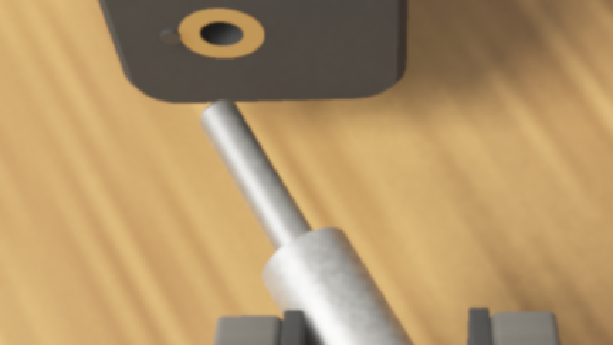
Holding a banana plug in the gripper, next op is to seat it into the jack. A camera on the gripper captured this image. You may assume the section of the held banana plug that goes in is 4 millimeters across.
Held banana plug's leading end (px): (215, 110)
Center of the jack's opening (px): (221, 33)
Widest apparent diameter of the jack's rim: 45 px
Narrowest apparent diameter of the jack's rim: 25 px
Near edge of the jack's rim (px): (221, 20)
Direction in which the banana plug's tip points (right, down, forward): [-0.49, -0.80, 0.35]
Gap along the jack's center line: 8 mm
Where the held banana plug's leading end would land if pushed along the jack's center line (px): (217, 35)
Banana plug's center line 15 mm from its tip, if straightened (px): (212, 252)
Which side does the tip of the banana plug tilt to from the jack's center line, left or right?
Left
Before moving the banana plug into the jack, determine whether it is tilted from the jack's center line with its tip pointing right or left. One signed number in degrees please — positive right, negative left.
-27
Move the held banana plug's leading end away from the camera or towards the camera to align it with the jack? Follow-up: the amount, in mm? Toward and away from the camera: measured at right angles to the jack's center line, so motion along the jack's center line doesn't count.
0 mm
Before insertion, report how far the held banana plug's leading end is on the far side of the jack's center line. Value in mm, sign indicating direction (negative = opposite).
0
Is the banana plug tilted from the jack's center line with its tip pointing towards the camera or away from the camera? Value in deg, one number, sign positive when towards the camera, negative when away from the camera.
-6
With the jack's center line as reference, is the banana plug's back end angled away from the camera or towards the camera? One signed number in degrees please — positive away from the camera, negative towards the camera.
-6
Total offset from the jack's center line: 1 mm
